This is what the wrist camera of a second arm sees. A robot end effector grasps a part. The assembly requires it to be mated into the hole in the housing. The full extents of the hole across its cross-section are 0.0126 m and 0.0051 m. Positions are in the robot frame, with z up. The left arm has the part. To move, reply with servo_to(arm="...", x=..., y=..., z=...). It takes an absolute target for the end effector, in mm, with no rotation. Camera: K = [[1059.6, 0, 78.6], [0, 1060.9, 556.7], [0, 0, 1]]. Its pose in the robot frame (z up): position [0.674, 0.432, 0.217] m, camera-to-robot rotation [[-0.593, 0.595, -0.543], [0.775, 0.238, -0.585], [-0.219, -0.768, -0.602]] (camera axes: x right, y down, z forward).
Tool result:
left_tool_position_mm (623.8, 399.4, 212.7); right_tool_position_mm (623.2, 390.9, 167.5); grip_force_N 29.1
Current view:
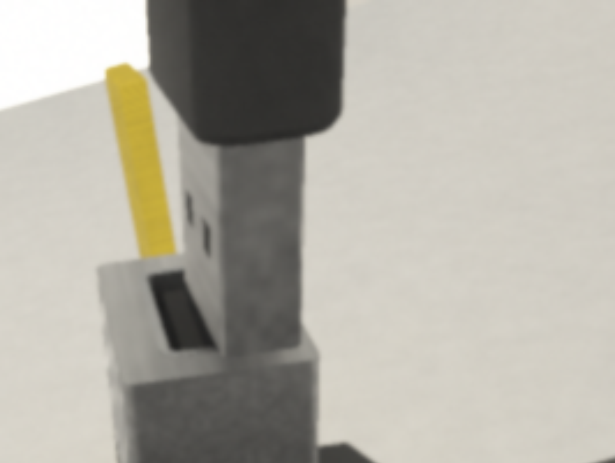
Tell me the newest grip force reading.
29.1 N
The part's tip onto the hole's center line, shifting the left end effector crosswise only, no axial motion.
servo_to(arm="left", x=621.5, y=394.8, z=212.8)
